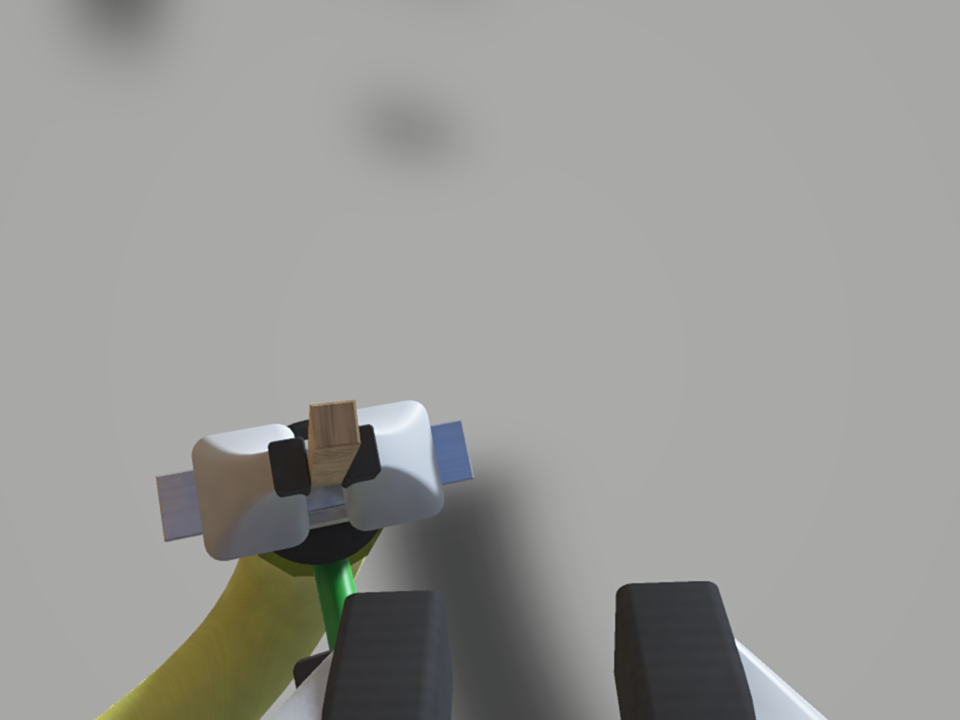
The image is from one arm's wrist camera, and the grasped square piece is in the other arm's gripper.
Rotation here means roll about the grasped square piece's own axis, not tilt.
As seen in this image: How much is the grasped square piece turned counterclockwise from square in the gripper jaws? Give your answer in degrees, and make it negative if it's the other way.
-3.8
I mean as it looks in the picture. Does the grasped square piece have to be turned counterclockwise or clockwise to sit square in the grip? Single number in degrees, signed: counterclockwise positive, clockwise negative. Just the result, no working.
3.8
